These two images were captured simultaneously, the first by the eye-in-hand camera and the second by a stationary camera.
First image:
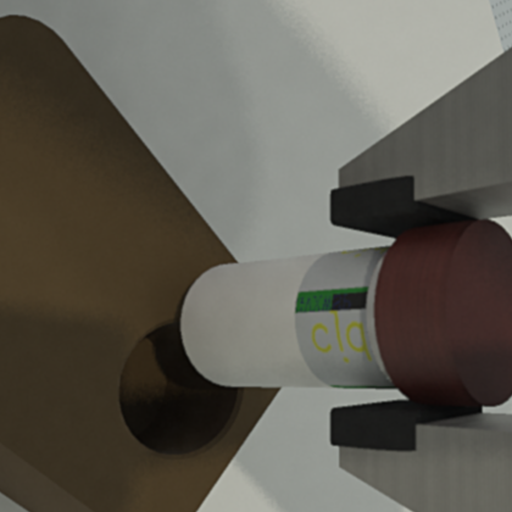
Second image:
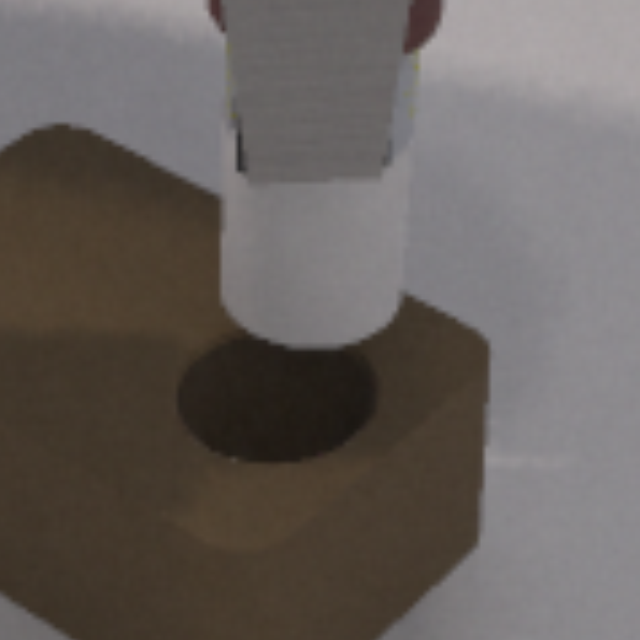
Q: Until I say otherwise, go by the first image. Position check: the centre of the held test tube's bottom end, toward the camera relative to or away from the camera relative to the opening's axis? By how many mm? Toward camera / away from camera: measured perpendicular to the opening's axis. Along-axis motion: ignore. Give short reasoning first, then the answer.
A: The first image: tip at (231,324), opening at (186,387)
The second image: tip at (311,295), opening at (275,391)
Let g be the gap along the axis, d the offset away from the first image's camera, and s the offset downward in the first image
s ≈ -12.7 mm
In the first image it looks 7.3 mm out along the axis: 0.58 g + 0.82 d + 0.06 s = 7.3
In the second image it looks 13.4 mm out along the axis: 0.75 g + 0.02 d - 0.67 s = 13.4
Solving: g = 6.4 mm, d = 5.3 mm
Final answer: away, 5.3 mm
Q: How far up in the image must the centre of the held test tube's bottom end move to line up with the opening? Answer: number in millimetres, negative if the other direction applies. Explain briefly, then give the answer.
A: Tip at (231,324), opening at (186,387)
Gap along the axis ≈ 6.4 mm
Pushed straight in, it lands at (210,325)
Its miss has a component of 61.4 px up in the image
Scale that way ≈ 4.82 px/mm
Offset = 61.4 / 4.82 = 12.7 mm
Final answer: -12.7
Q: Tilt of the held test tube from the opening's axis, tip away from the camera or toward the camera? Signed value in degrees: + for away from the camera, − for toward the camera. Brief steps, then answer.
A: If it were straight, the held test tube would be seen about 38° from end-on
It's seen about 41° from end-on
Its back end leans 41 - 38 = 3° away from the camera, so its tip points toward the camera
Final answer: -3
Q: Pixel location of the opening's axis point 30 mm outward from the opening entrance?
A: (291,390)
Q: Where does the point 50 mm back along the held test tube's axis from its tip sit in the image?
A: (435,315)
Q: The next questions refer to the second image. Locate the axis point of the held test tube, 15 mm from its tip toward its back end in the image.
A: (315,210)
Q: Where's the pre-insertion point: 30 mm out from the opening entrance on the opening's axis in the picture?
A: (273,219)
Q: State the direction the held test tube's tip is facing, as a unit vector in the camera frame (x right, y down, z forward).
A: [-0.11, 0.80, 0.59]
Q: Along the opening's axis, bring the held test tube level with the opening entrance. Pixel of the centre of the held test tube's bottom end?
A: (311,330)
